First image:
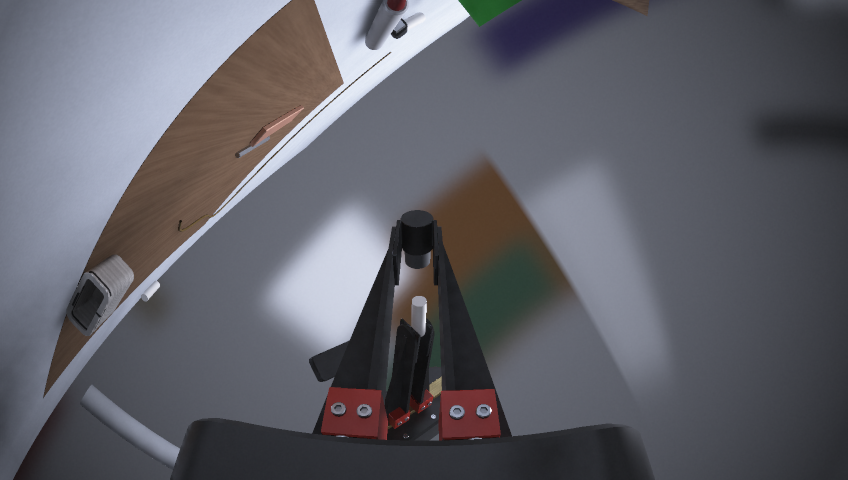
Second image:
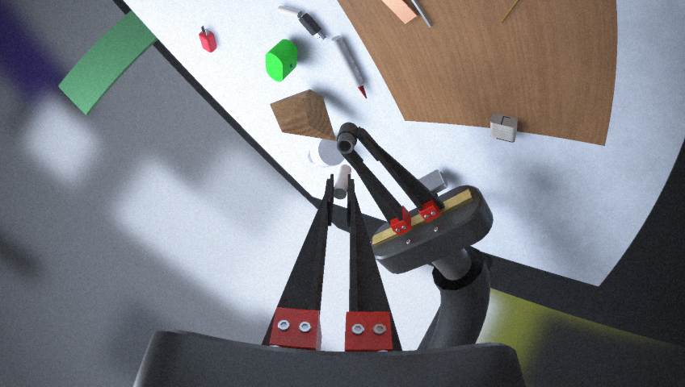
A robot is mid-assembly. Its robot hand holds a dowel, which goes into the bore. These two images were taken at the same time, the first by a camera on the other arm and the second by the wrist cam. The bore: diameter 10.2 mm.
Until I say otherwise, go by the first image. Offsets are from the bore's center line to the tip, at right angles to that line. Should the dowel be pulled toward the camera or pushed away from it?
pushed

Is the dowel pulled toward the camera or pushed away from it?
pulled

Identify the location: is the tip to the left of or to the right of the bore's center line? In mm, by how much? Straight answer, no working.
right, 1 mm
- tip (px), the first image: (419, 301)
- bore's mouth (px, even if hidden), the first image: (417, 261)
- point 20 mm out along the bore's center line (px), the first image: (418, 286)
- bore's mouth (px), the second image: (345, 146)
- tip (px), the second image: (345, 169)
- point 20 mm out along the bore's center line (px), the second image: (341, 158)
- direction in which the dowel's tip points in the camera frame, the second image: [0.13, -0.57, 0.81]
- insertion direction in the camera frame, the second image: [0.13, -0.61, 0.78]
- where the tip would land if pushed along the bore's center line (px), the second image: (349, 152)
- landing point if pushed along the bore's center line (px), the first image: (418, 268)

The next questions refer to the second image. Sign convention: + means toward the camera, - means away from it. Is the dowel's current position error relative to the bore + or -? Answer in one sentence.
The error is -.

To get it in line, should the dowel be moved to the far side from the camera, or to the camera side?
To the camera side, 5 mm.
